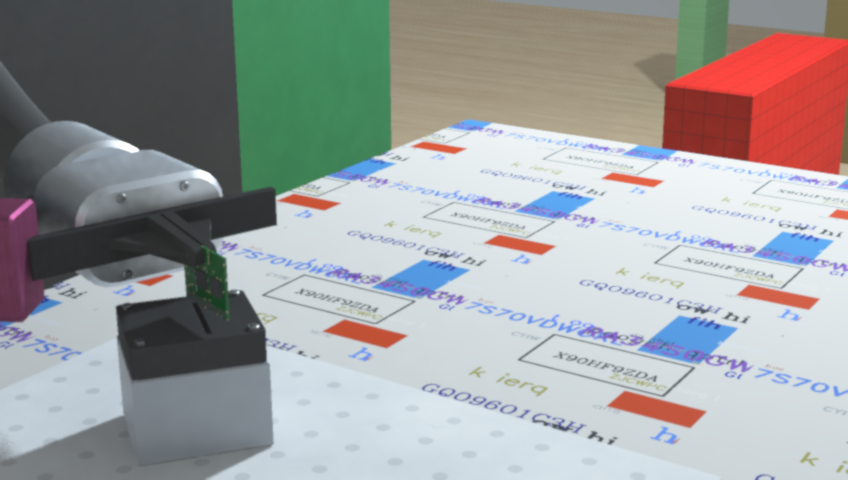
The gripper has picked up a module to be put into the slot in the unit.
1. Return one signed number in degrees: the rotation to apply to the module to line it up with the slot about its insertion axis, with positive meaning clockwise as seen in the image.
19
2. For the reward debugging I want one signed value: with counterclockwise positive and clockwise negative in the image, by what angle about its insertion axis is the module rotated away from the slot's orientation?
19°
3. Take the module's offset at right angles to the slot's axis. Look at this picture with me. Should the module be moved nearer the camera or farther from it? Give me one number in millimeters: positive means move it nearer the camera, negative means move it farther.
-6 mm
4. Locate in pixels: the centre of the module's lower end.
(207, 307)
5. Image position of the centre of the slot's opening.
(201, 317)
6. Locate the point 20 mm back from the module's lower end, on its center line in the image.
(204, 268)
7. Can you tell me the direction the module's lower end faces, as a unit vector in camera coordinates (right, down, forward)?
[0.01, 0.94, 0.33]
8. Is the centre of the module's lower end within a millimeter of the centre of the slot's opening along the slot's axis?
no
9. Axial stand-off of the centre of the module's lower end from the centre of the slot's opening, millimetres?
7 mm
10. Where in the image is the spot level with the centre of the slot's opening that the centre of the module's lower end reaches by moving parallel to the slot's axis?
(208, 321)
